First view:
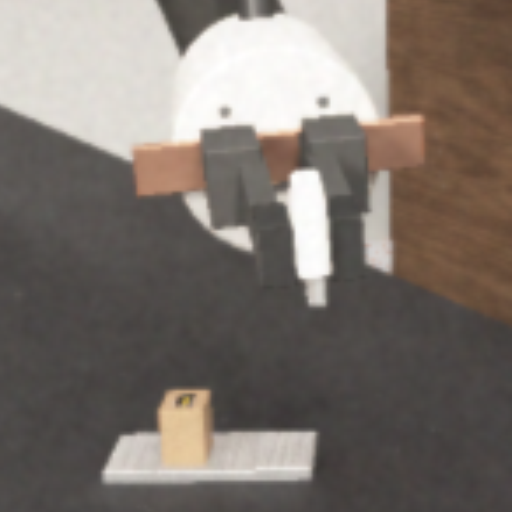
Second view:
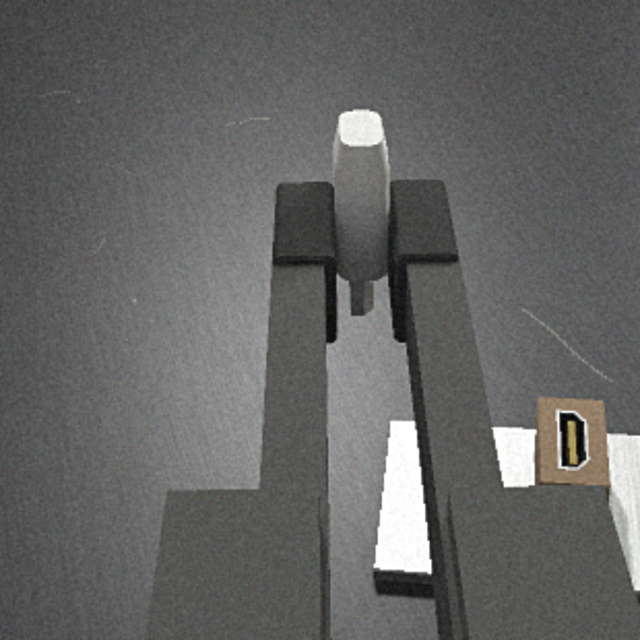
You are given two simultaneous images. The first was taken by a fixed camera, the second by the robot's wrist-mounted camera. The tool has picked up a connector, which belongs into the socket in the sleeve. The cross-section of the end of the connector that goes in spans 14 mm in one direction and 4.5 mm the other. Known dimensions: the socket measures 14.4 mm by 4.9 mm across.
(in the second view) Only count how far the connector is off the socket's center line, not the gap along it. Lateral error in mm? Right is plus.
-42 mm
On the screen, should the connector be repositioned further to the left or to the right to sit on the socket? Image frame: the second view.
It should be repositioned further to the right.
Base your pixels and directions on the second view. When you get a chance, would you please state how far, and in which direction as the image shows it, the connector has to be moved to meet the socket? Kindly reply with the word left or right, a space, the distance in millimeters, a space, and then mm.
right 42 mm
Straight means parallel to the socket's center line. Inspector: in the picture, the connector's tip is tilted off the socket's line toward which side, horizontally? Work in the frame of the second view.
Left
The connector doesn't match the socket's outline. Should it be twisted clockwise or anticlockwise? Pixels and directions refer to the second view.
clockwise
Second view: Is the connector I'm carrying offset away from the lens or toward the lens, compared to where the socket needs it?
It's offset away from the lens.
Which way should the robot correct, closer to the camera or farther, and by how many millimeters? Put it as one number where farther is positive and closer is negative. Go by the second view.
-7 mm
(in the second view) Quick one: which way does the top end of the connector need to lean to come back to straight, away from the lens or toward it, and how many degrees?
Toward the lens, 6°
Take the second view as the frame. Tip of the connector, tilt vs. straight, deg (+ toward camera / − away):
6°
